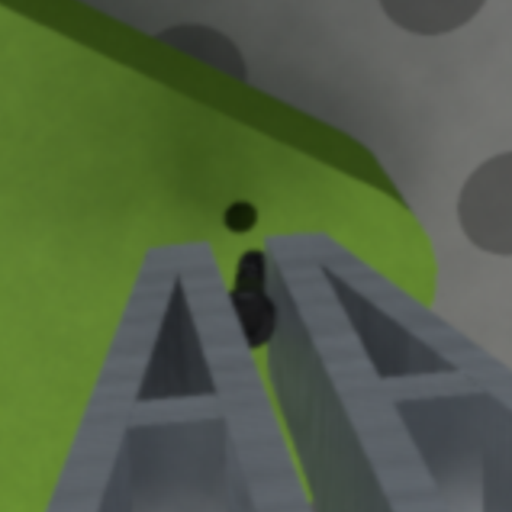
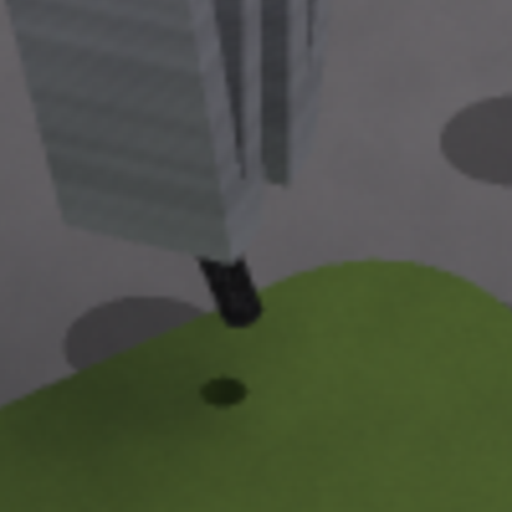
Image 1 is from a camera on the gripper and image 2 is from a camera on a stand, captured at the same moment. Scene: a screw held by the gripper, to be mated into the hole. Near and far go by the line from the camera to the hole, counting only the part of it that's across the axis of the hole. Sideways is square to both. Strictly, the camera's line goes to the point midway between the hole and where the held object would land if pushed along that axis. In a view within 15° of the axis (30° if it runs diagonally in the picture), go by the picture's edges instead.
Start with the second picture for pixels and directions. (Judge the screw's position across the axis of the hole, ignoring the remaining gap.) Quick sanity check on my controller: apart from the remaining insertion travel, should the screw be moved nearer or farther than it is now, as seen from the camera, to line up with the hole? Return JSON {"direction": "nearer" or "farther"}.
{"direction": "farther"}
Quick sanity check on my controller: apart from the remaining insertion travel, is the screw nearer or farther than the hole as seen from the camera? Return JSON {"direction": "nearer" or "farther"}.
{"direction": "nearer"}
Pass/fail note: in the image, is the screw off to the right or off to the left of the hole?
Off to the right
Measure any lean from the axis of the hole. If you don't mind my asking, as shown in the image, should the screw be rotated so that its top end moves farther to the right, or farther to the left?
Its top end should move 14.8° farther to the right.
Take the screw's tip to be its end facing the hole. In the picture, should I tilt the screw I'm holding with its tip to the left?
Yes
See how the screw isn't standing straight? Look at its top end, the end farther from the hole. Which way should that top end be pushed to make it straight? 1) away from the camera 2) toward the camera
1
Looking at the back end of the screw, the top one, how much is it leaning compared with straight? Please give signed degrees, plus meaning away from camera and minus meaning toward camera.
-6.0°
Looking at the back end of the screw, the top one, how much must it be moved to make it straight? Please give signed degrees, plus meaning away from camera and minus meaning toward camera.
+6.0°
